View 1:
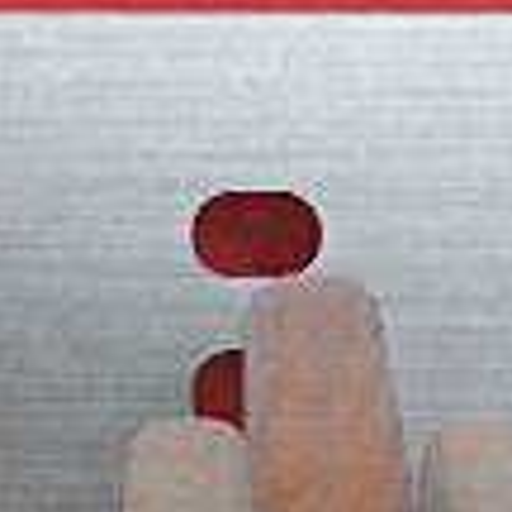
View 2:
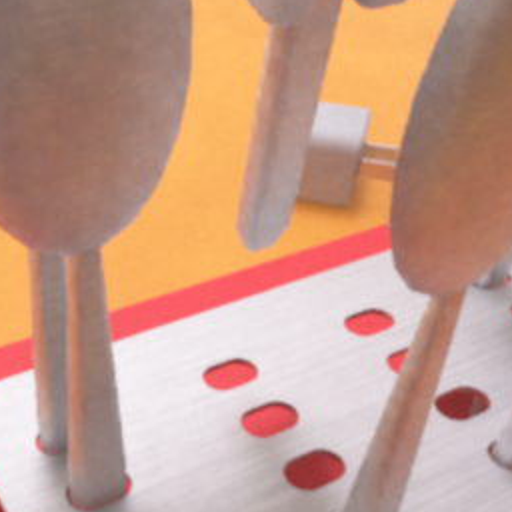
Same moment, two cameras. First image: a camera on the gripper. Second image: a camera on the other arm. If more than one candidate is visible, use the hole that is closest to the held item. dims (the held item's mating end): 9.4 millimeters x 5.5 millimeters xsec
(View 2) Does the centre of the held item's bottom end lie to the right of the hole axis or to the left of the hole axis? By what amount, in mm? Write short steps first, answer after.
Leading end at (258, 242), hole at (230, 374)
Gap along the axis ≈ 28.2 mm
Pushed straight in, it lands at (242, 369)
Its miss has a component of 11.4 px right
Scale that way ≈ 5.3 px/mm
Offset = 11.4 / 5.3 = 2.2 mm
Final answer: right, 2.2 mm
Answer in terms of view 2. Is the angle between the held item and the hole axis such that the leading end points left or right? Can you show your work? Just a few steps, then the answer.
Leading end at (258, 242)
30 mm back along its center line: (294, 68)
If it were straight, that would be at (283, 53)
The difference has a component of 12.2 px right
At about 7.54 px/mm, that's 12.2 / 7.54 = 1.6 mm
Its tail end leans asin(1.6 / 30) = 3° that way, so its leading end points left
Final answer: left
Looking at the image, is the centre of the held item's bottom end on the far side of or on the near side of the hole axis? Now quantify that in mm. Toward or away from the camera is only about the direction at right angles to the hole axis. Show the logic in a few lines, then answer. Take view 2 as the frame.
Leading end at (258, 242), hole at (230, 374)
Gap along the axis ≈ 28.2 mm
Pushed straight in, it lands at (242, 369)
Its miss has a component of 6.3 px to the far side
Scale that way ≈ 3.57 px/mm
Offset = 6.3 / 3.57 = 1.8 mm
Final answer: far side, 1.8 mm
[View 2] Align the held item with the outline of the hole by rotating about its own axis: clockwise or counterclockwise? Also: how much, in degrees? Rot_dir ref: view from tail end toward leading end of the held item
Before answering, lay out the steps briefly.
Across its leading end, its midline runs from (244, 247) to (273, 238)
Matched to the hole, that would run from (244, 247) to (273, 238)
So it's rolled about 0°
Final answer: 0°
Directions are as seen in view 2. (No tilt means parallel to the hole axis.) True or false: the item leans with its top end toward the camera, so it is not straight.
True
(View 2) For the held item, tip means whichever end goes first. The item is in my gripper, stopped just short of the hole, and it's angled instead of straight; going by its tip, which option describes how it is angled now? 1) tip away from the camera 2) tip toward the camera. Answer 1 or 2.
1
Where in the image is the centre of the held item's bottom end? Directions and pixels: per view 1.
(311, 297)
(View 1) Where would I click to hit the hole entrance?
(256, 234)
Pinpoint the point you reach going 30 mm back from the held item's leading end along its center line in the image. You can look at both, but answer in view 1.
(327, 472)
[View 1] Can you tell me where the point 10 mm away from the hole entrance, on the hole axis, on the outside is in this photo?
(261, 255)
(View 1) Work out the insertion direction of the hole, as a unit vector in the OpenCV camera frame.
[0.00, 0.05, 1.00]
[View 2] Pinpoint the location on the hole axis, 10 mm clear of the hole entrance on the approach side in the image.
(235, 333)
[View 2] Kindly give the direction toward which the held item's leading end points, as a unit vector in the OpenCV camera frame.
[-0.05, 0.60, 0.80]
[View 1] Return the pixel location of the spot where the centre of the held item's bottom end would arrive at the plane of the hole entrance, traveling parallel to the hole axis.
(289, 233)
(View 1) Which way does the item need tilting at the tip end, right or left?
Left
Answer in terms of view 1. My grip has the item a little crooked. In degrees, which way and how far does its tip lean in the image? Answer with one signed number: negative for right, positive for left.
-2°
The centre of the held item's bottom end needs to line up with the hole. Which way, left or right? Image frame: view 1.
left
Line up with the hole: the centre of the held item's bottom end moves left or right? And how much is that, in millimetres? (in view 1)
left, 2.8 mm
